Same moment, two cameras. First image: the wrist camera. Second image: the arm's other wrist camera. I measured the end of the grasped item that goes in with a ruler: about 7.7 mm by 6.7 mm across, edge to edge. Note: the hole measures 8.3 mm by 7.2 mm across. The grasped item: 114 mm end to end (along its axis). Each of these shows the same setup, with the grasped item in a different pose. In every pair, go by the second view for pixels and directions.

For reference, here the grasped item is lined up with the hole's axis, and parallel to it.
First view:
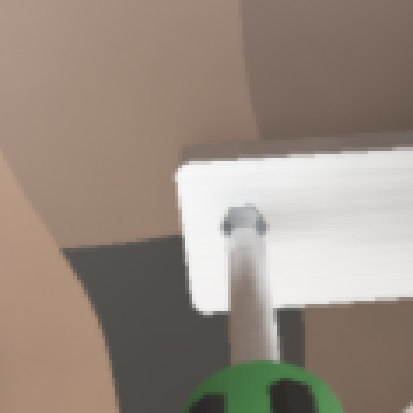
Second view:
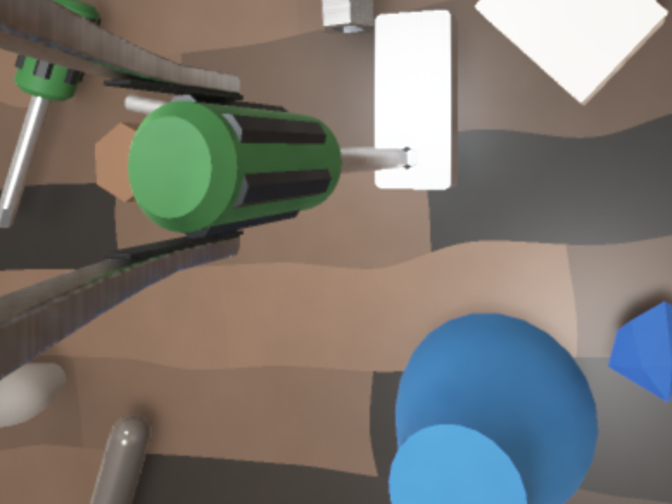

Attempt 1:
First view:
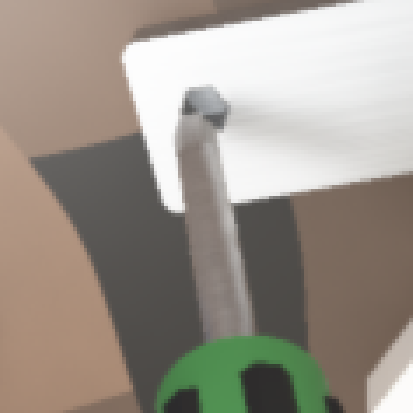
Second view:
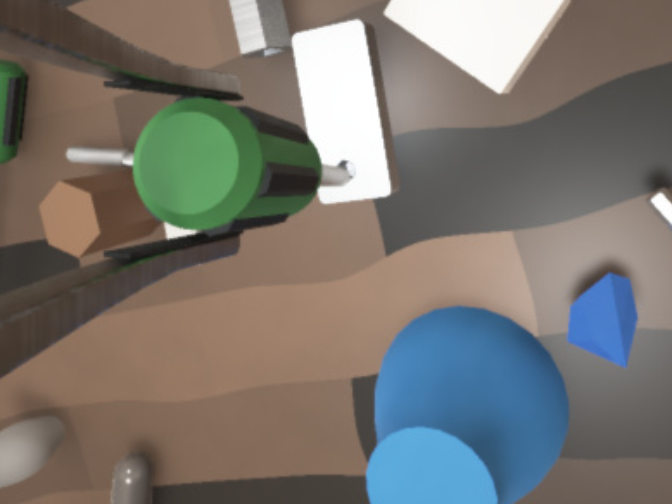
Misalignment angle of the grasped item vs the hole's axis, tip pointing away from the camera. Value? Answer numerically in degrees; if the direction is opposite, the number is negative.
+14
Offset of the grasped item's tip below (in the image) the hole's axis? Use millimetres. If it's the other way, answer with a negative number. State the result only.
+1.7
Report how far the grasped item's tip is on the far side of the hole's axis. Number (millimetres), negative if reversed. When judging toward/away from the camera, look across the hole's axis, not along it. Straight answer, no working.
-0.9
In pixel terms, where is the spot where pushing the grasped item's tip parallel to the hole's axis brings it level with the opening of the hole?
[348, 174]
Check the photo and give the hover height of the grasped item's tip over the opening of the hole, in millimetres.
6.4

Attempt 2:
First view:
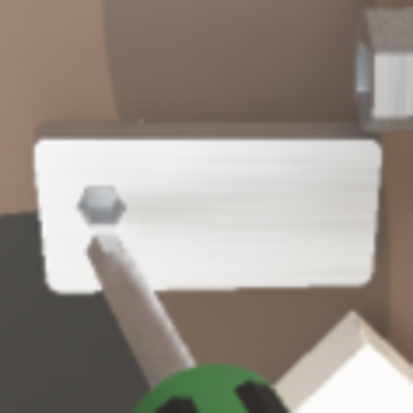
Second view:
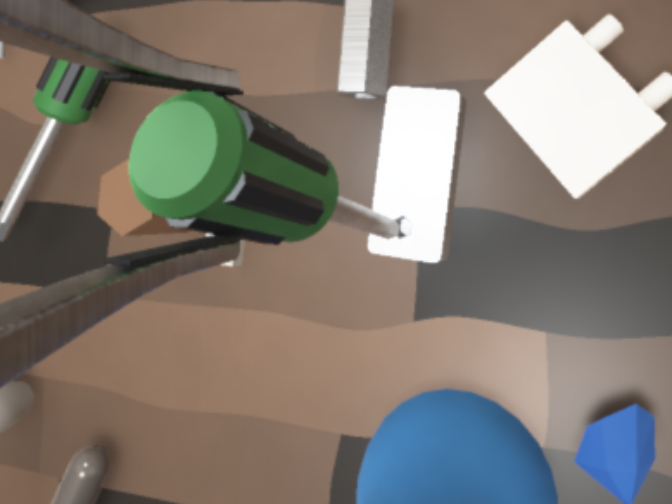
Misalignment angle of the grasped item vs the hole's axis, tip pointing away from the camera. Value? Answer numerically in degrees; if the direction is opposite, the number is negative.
+2
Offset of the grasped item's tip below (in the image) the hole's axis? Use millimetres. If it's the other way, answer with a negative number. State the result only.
+0.4
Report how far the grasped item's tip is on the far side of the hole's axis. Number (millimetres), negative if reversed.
-1.8
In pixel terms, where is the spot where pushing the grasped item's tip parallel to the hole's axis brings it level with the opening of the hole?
[405, 228]
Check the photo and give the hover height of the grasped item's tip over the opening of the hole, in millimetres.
16.2
